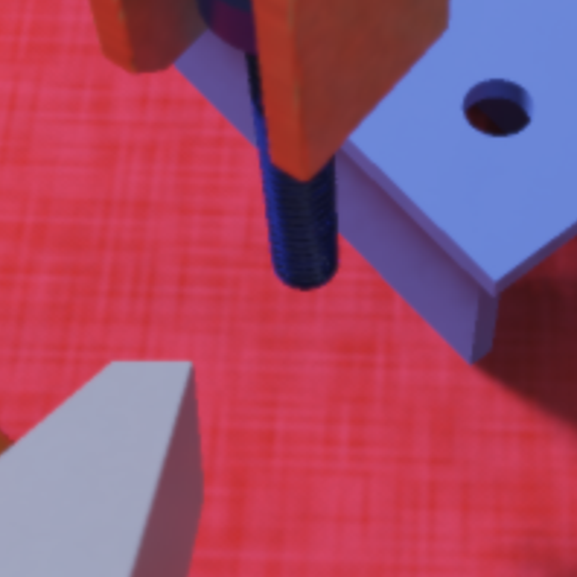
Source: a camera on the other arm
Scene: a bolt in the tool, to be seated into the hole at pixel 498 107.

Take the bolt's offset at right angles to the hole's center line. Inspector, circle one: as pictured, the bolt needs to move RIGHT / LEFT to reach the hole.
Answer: Right
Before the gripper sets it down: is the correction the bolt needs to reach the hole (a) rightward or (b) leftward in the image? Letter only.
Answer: a
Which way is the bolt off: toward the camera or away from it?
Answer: Toward the camera, 19.2 mm.
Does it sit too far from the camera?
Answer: No.
